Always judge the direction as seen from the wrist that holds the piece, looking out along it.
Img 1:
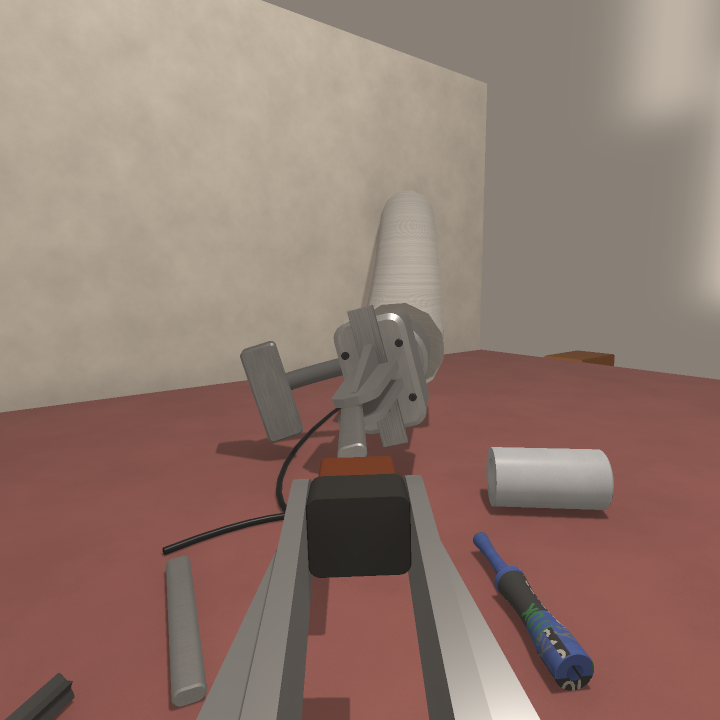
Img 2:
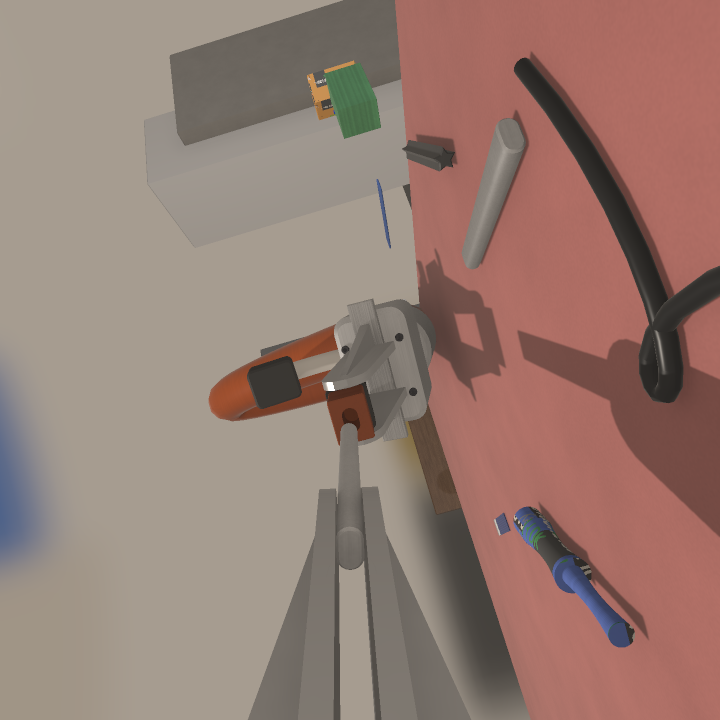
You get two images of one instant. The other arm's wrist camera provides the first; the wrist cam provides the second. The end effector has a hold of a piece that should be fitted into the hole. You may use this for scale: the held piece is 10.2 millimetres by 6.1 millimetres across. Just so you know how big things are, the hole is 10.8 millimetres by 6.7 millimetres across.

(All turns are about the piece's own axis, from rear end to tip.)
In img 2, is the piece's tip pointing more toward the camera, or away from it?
away
